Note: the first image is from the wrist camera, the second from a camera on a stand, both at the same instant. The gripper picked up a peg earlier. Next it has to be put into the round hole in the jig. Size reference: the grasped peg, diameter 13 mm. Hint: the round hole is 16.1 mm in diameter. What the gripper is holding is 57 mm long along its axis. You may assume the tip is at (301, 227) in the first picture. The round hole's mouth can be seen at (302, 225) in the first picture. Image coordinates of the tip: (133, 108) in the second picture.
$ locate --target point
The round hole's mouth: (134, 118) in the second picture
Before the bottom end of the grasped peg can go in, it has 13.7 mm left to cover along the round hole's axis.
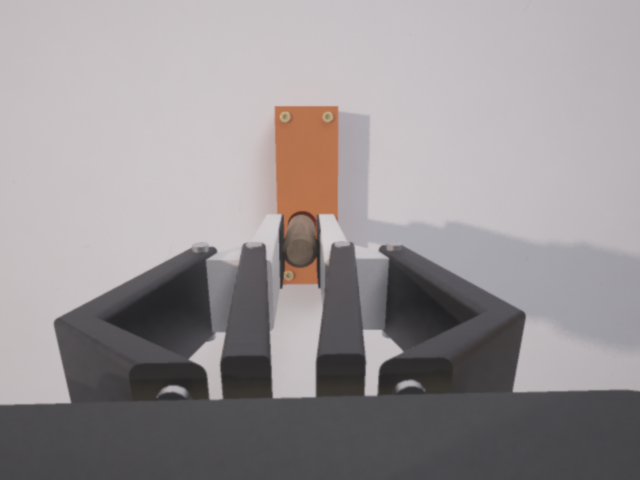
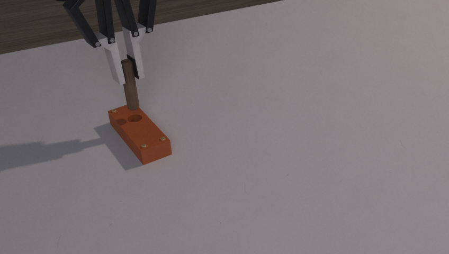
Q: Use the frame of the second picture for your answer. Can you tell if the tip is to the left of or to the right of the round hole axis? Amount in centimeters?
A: 0.08 cm right
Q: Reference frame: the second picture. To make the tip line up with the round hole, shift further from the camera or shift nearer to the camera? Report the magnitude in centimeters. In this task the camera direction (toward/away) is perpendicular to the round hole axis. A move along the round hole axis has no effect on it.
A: 0.10 cm further
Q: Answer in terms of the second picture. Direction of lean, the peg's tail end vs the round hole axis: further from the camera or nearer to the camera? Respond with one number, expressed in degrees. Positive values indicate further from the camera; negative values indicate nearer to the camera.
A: 0
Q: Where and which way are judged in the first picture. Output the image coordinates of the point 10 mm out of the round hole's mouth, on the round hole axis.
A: (302, 228)
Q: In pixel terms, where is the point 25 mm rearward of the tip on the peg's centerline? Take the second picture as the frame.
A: (130, 87)
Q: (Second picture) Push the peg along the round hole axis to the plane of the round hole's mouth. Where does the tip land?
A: (135, 118)
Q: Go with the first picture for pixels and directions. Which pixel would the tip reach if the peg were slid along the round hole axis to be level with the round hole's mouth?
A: (301, 223)
